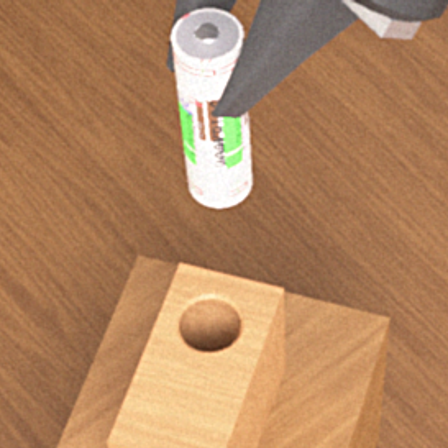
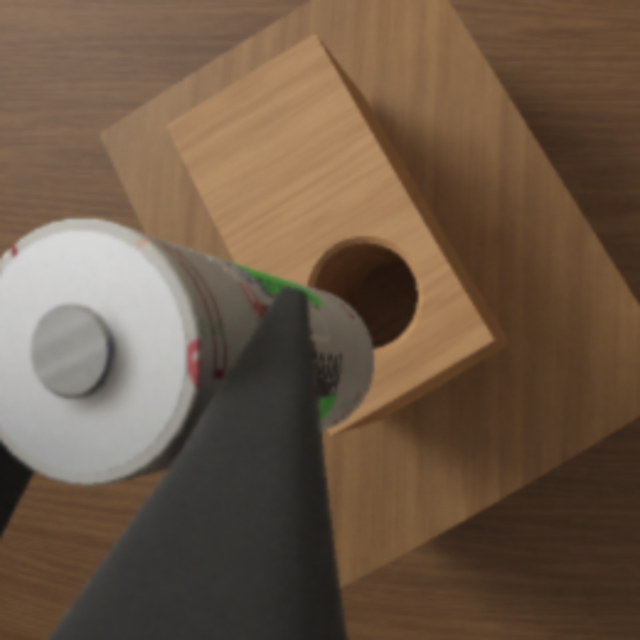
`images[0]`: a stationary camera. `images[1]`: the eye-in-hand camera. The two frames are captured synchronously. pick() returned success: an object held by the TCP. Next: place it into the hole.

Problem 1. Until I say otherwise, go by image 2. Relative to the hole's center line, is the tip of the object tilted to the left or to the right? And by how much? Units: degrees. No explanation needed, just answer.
0 degrees

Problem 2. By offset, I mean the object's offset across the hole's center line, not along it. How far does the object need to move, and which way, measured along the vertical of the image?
13.6 mm toward the top
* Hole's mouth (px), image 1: x=209, y=323
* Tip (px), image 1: x=220, y=182
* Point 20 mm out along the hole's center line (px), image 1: x=206, y=293
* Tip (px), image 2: x=304, y=360
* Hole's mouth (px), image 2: x=364, y=295
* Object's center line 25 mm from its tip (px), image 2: x=250, y=359
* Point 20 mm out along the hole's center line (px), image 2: x=342, y=289
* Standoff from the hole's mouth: 66.7 mm
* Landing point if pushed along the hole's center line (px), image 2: x=387, y=360
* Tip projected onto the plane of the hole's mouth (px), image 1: x=228, y=293

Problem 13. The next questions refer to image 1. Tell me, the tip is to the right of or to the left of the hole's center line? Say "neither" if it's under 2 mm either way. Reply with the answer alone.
Right

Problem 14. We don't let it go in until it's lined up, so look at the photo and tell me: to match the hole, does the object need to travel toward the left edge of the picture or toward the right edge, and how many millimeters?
Toward the left edge, 7.8 mm

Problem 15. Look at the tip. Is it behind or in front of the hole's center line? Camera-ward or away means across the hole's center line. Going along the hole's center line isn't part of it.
Behind

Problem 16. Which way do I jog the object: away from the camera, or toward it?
toward
